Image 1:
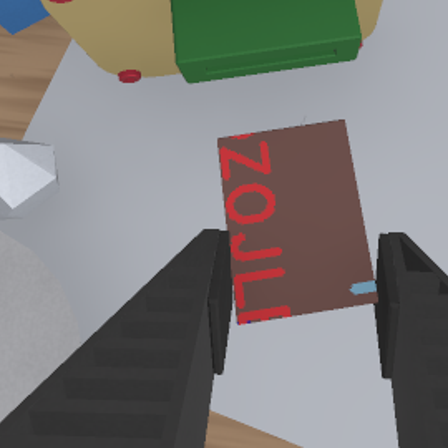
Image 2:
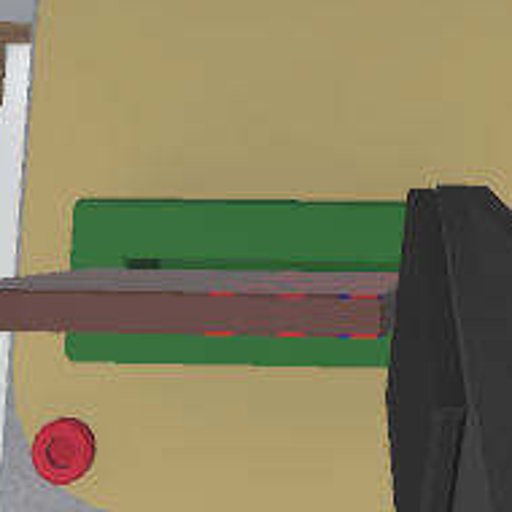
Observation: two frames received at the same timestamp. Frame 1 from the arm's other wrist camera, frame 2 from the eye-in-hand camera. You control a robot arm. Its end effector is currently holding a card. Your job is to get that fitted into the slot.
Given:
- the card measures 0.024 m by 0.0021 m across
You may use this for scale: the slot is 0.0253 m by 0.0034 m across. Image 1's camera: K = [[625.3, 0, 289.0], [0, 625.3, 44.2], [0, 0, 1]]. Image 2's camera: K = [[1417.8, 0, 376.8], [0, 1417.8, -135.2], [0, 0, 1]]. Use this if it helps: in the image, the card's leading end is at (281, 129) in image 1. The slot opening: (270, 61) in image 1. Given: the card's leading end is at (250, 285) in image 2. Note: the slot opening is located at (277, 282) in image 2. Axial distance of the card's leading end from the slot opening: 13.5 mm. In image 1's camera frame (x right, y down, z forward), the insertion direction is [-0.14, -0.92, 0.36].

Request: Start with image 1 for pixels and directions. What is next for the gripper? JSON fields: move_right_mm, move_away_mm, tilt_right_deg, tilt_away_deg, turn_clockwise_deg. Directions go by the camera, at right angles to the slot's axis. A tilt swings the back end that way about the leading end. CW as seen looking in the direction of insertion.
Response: {"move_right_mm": -0.1, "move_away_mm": -0.3, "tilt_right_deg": 0, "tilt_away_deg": 0, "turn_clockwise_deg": 0}
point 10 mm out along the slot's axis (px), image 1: (277, 111)
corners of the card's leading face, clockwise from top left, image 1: (216, 137), (344, 118), (344, 121), (218, 140)
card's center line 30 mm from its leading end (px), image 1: (306, 301)
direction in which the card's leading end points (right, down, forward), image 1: [-0.15, -0.92, 0.36]
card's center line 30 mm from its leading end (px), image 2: (158, 310)
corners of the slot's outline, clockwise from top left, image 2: (126, 258), (431, 263), (431, 306), (124, 301)
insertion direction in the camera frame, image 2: [0.07, 0.24, 0.97]
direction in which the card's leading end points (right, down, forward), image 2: [0.07, 0.24, 0.97]
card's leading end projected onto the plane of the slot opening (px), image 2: (275, 278)
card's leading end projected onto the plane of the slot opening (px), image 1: (271, 62)
